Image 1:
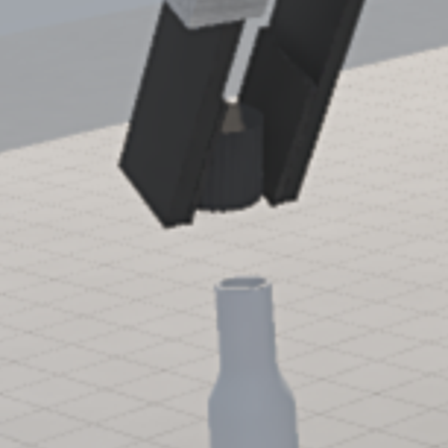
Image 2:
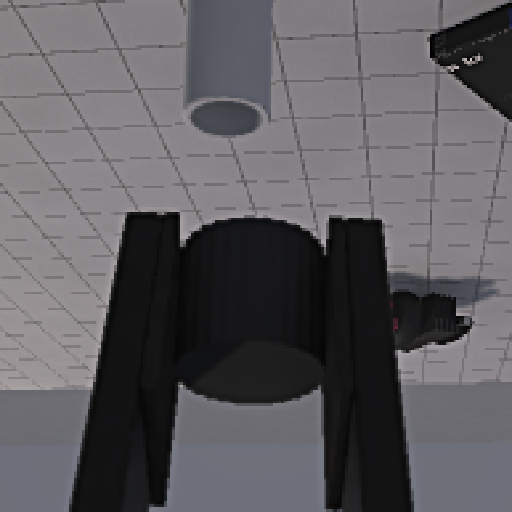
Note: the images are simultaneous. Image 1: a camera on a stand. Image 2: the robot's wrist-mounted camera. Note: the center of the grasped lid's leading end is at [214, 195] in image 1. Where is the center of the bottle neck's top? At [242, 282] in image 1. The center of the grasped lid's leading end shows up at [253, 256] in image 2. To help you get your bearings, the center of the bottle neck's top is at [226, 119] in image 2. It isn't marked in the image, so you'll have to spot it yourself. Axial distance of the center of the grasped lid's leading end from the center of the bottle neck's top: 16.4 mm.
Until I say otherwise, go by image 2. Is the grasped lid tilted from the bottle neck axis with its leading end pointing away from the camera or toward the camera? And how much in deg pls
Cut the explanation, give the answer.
Away, 10°
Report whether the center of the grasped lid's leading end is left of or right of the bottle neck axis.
Right
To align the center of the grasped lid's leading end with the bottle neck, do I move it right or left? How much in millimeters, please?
Left, 4 mm
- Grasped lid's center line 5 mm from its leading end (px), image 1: [215, 169]
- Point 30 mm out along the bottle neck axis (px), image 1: [231, 118]
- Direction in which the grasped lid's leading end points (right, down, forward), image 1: [-0.03, 0.93, 0.35]
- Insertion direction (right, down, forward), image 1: [0.07, 0.97, 0.21]
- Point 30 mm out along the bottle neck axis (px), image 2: [218, 366]
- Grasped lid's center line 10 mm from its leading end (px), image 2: [251, 334]
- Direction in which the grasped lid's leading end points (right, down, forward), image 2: [0.02, -0.91, 0.42]
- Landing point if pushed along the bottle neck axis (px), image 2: [256, 127]
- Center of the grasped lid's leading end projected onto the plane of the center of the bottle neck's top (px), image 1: [220, 284]
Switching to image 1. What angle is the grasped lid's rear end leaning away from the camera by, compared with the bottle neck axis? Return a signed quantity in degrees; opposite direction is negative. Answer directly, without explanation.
-8
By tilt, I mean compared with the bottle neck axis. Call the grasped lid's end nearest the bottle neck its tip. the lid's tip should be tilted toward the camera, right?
yes
